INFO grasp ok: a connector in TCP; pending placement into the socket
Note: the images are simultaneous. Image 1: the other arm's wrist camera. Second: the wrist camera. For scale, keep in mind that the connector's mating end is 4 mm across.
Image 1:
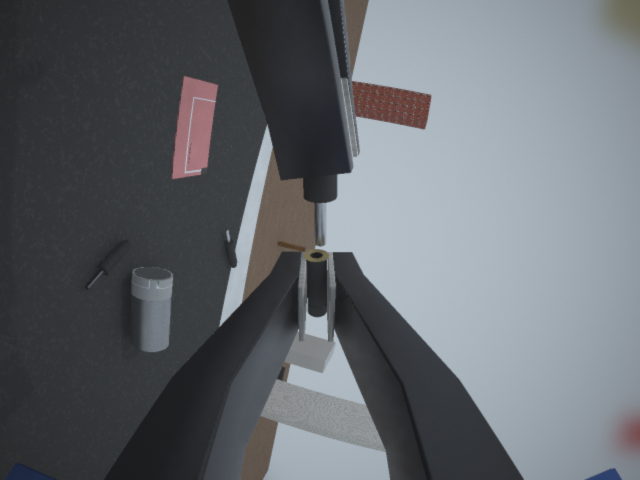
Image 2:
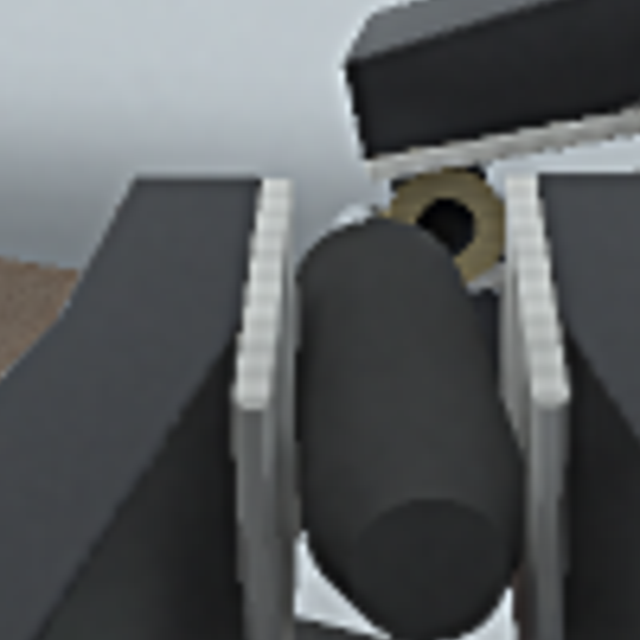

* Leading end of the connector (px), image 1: [320, 244]
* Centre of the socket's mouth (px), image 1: [316, 255]
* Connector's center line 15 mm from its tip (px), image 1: [320, 204]
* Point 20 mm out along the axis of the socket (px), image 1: [315, 198]
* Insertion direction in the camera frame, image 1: [0.01, 0.89, 0.46]
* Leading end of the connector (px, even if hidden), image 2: [363, 229]
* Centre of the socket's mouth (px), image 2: [446, 227]
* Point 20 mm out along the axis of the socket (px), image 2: [460, 315]
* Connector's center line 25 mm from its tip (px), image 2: [384, 339]
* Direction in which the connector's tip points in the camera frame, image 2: [-0.08, -0.18, 0.98]
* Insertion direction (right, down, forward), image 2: [-0.04, -0.20, 0.98]
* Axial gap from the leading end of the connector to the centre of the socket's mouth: 1 mm
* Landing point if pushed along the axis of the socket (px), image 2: [363, 225]
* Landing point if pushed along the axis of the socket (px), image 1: [320, 247]

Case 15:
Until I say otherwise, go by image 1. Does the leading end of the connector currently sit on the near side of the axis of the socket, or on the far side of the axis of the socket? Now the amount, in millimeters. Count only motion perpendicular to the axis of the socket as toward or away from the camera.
6 mm to the far side

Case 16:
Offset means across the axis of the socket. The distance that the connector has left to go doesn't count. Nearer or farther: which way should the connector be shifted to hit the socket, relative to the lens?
Nearer
